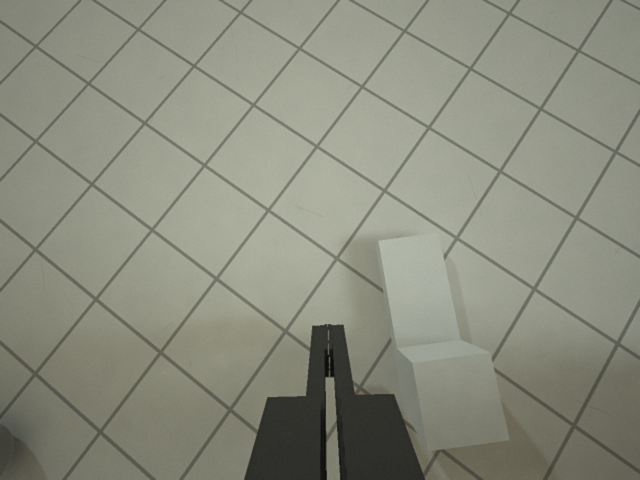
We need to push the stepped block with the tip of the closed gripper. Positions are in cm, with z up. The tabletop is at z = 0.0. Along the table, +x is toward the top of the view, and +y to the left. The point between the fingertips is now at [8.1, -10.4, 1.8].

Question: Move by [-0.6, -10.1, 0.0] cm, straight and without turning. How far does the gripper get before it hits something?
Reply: About 3.0 cm
